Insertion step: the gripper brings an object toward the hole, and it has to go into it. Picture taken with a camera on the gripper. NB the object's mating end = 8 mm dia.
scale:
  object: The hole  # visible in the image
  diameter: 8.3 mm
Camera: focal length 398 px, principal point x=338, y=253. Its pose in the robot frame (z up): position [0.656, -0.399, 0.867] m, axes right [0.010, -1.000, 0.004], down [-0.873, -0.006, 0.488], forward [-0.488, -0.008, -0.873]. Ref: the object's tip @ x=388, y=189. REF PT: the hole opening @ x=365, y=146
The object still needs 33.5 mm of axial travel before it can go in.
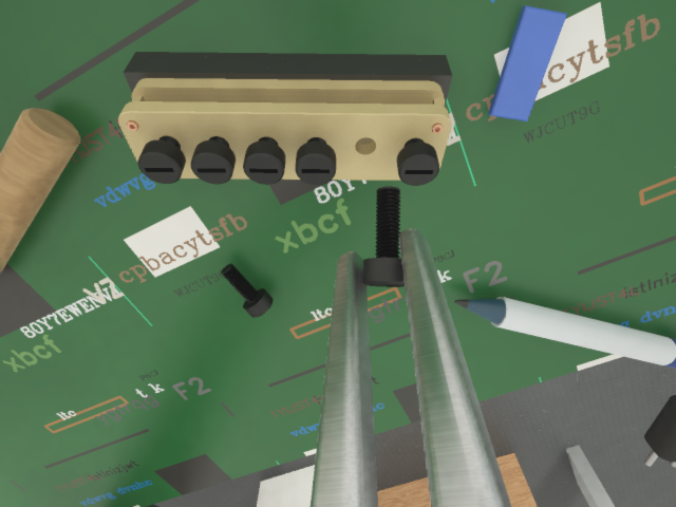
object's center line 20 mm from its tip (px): x=387, y=251
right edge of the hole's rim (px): x=376, y=145
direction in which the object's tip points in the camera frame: [0.03, -0.99, 0.15]
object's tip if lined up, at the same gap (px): x=369, y=208
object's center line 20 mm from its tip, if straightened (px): x=393, y=237
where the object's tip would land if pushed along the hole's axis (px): x=381, y=127
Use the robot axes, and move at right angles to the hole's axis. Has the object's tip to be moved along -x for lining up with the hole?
yes
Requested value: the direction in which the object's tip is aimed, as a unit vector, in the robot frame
[0.79, -0.03, -0.61]
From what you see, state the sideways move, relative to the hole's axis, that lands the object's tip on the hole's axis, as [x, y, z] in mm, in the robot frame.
[-8.1, 5.4, -3.5]
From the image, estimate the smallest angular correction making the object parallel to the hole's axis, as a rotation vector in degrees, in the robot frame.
[2, 28, 1]
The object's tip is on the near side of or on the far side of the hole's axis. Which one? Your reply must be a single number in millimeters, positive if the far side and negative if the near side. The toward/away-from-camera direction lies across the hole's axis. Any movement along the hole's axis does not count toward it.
-8
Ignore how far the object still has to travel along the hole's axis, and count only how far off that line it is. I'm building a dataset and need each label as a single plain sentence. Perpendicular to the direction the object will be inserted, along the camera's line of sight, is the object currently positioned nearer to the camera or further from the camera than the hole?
It is positioned nearer to the camera.
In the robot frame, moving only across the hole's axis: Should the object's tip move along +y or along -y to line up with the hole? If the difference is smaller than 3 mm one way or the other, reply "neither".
+y
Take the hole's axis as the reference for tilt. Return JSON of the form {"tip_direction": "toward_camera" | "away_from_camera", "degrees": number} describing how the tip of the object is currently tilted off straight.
{"tip_direction": "toward_camera", "degrees": 28.0}
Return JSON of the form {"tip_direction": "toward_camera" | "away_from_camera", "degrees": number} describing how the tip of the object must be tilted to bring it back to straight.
{"tip_direction": "away_from_camera", "degrees": 28.0}
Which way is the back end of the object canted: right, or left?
It's canted left.
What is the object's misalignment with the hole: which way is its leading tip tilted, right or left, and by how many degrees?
Right, 5.8 degrees
